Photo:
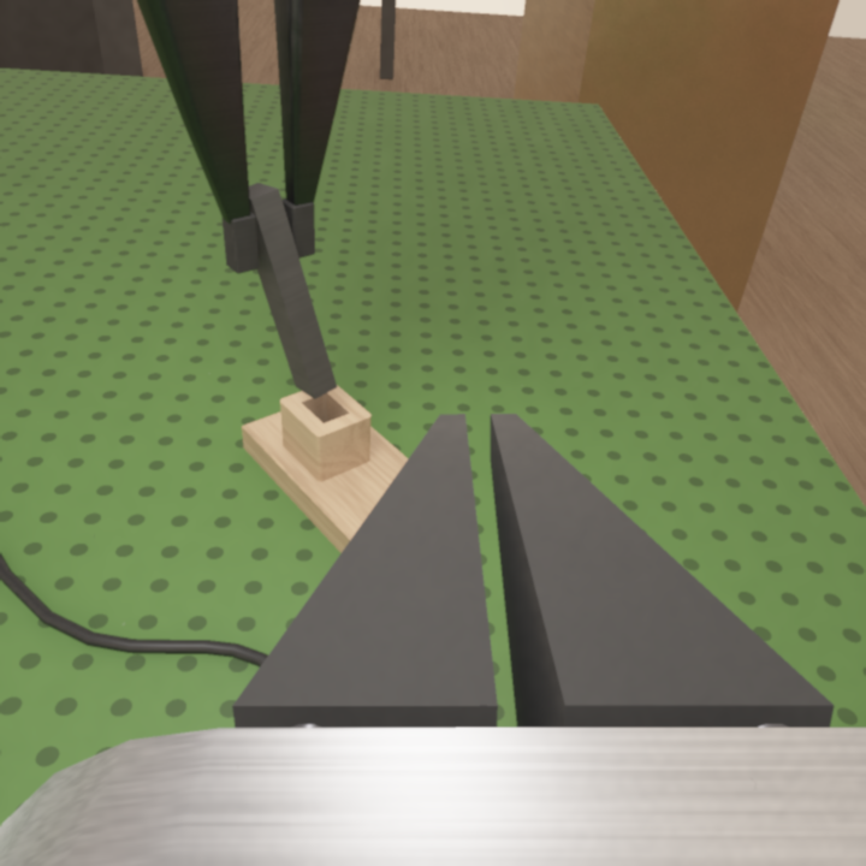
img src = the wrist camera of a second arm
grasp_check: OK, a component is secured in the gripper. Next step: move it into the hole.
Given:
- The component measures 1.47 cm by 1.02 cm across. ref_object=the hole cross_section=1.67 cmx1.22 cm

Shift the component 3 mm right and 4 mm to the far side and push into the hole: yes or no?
No. Tilt the component's rear end 14° right and 4° to the near side, pivoting on its tip. Then make that move, and guide it straight in.
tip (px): (316, 387)
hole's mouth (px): (325, 407)
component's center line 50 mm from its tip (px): (278, 266)
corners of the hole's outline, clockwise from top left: (300, 402), (327, 392), (350, 413), (323, 423)
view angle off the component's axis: 61°
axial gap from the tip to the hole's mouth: 12 mm
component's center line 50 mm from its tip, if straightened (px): (313, 267)
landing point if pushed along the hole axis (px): (317, 413)
